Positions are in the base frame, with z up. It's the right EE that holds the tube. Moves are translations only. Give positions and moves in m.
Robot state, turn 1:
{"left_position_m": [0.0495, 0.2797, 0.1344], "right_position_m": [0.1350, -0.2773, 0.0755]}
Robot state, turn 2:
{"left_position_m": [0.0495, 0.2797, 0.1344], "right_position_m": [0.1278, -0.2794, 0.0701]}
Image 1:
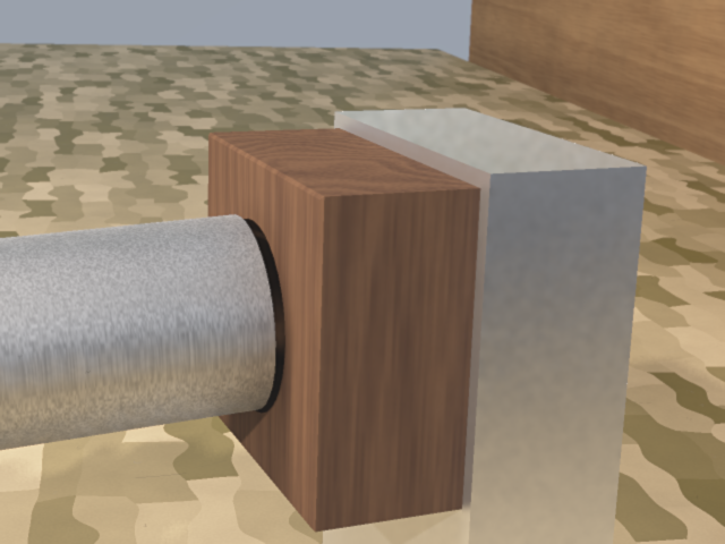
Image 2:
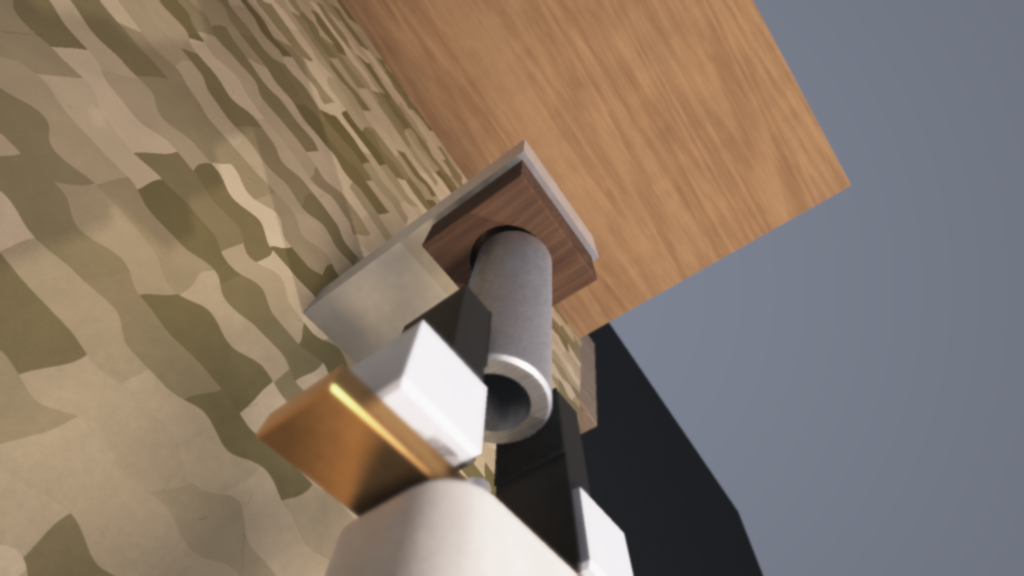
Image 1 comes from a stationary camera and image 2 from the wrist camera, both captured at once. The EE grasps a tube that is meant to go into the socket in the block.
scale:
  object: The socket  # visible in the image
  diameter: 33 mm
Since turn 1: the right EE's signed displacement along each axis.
[-0.0072, -0.0021, -0.0054]
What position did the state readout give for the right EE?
[0.1278, -0.2794, 0.0701]
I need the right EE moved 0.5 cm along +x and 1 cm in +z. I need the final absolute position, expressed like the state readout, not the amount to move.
[0.1328, -0.2794, 0.0801]
